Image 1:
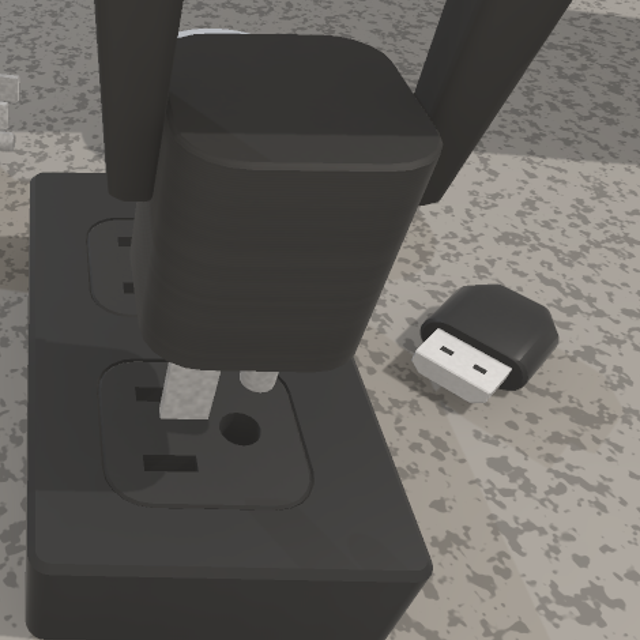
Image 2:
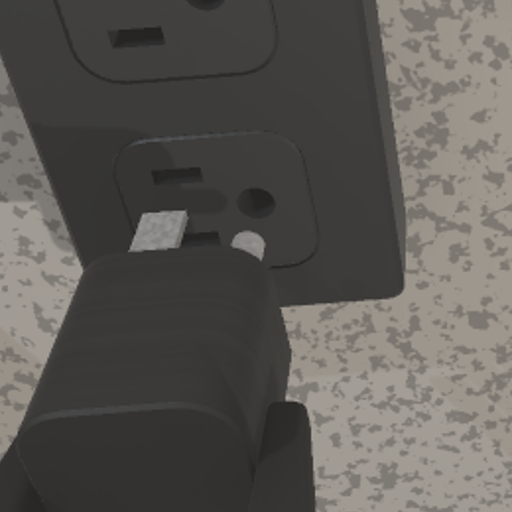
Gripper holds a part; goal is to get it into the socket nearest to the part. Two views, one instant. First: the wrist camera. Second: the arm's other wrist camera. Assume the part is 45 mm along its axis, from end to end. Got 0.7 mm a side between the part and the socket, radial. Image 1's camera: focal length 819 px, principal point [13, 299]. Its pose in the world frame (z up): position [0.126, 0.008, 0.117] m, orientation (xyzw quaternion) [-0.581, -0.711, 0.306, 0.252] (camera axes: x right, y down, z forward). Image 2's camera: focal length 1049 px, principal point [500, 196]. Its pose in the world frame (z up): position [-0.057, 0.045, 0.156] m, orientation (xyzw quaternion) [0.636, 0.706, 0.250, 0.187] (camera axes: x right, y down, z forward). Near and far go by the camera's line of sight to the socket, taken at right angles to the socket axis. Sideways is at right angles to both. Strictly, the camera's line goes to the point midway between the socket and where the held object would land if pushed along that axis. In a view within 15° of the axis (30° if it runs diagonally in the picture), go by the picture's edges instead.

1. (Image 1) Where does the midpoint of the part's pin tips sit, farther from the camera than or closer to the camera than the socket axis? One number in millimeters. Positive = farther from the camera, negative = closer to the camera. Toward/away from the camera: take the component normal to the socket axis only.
0.4

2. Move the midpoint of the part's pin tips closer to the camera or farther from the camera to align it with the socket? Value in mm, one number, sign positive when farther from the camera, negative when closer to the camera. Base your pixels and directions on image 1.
-0.4
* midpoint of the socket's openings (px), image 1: [200, 428]
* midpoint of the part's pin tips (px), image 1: [213, 380]
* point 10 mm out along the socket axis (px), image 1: [211, 383]
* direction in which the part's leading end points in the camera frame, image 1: [0.00, 0.72, 0.69]
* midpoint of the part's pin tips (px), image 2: [210, 244]
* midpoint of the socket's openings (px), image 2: [219, 206]
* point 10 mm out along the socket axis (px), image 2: [208, 245]
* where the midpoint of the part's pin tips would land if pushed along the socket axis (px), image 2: [221, 204]
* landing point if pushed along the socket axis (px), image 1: [202, 426]

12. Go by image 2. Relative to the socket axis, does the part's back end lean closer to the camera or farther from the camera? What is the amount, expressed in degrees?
0.3 deg farther
